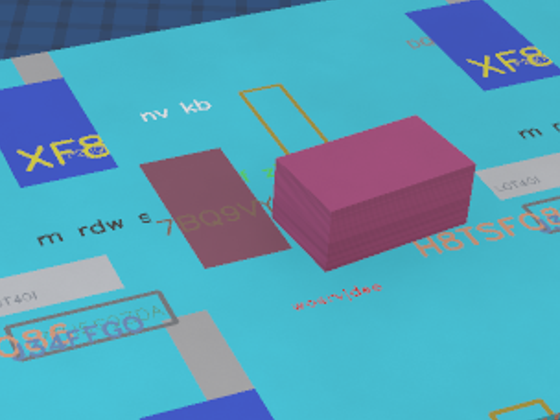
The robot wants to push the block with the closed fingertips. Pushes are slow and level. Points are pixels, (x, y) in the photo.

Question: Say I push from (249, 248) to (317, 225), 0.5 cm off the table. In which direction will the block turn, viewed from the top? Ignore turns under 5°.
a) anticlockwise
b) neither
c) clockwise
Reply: b
